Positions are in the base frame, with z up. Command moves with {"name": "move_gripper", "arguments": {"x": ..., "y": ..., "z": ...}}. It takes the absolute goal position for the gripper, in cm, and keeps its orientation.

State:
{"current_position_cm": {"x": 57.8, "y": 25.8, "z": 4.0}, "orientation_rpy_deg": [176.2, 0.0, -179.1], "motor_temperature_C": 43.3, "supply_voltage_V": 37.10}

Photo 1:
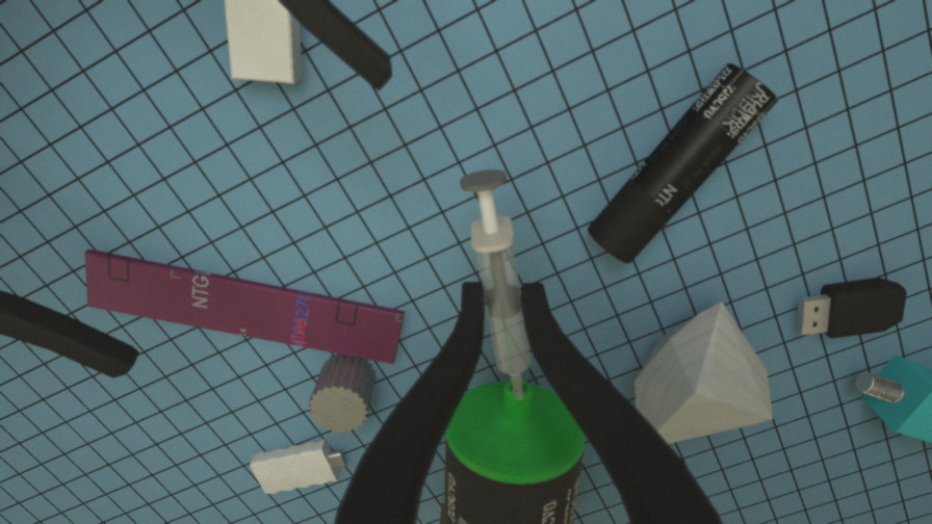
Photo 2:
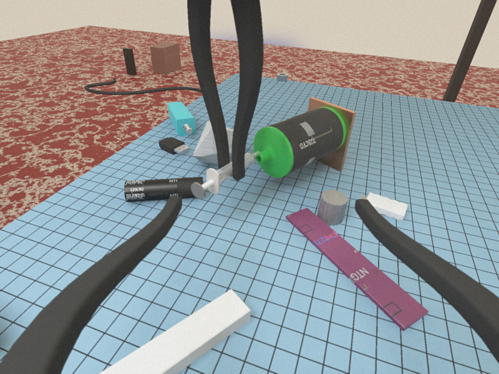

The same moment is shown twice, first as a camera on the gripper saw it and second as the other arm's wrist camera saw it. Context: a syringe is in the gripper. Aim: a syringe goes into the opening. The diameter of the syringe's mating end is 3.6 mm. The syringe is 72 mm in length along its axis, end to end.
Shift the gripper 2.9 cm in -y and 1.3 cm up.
{"name": "move_gripper", "arguments": {"x": 57.8, "y": 22.9, "z": 5.3}}
